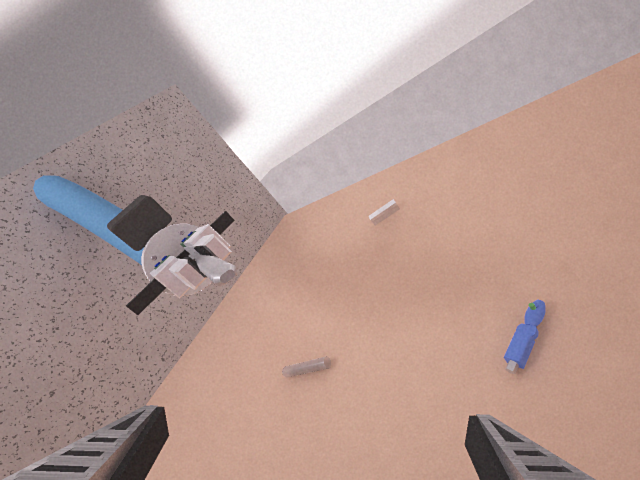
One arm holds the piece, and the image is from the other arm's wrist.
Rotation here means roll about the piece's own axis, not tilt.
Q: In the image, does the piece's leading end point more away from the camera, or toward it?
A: toward
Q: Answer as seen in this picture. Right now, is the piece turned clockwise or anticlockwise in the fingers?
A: clockwise
